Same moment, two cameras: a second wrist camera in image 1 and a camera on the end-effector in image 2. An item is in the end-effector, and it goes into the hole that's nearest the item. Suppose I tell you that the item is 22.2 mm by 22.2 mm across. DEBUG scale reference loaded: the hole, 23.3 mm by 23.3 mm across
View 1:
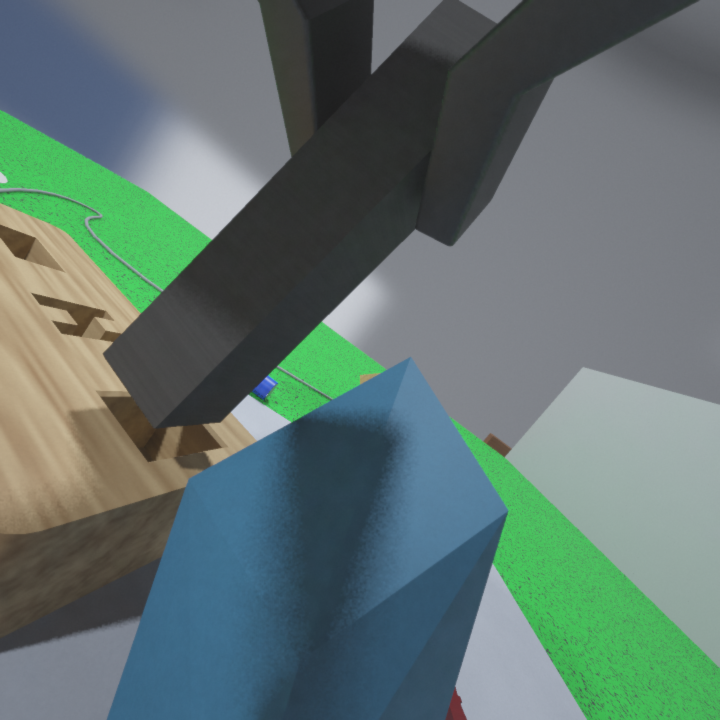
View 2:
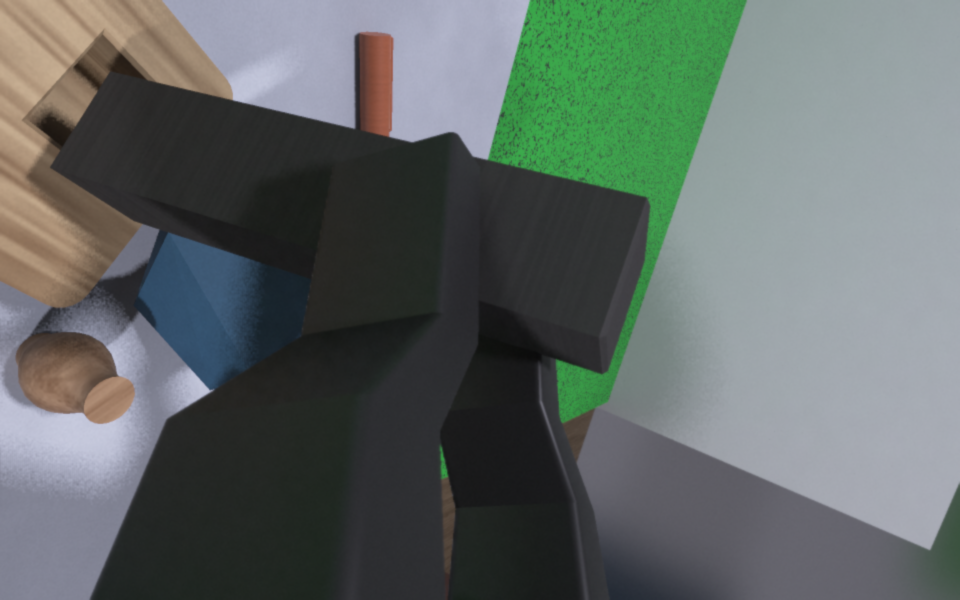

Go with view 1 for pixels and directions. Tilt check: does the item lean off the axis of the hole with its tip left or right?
left
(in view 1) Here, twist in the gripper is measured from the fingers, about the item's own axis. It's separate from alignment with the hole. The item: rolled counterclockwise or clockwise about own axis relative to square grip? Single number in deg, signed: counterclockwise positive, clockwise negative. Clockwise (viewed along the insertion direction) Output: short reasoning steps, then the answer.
Across its tip, its midline runs from [143, 364] to [188, 425]
Square in the fingers, that would run from [144, 364] to [187, 425]
So it's rolled about 1° counterclockwise
Answer: 1
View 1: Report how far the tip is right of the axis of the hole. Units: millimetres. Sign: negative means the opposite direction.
-4.3
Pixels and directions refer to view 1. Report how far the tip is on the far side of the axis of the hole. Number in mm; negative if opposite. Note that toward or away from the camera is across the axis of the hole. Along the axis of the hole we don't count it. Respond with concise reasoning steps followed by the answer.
View 1: tip at [165, 393], hole at [167, 421]
View 2: tip at [119, 149], hole at [113, 116]
Let g be the gap along the axis, d the offset away from view 1's camera, and s the offset to the right in view 1
s ≈ -4.3 mm
In view 1 it looks 5.4 mm out along the axis: 0.85 g + 0.53 d + 0.01 s = 5.4
In view 2 it looks 6.0 mm across the axis (down is positive): -0.96 d - 0.28 s = 6.0
Solving: g = 9.5 mm, d = -5.0 mm
Answer: -5.0
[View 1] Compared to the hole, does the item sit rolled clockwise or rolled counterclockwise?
counterclockwise
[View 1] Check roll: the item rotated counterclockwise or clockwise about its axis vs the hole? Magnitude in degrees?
counterclockwise, 5 degrees
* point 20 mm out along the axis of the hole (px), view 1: [208, 363]
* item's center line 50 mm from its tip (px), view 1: [307, 249]
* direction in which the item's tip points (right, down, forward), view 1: [-0.71, 0.70, 0.05]
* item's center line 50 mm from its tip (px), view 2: [321, 206]
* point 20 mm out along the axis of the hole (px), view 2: [170, 135]
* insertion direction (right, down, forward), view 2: [-0.84, -0.32, 0.44]
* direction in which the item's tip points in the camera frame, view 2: [-0.91, -0.28, 0.30]
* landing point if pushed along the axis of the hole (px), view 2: [93, 140]
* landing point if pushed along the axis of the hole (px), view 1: [144, 423]
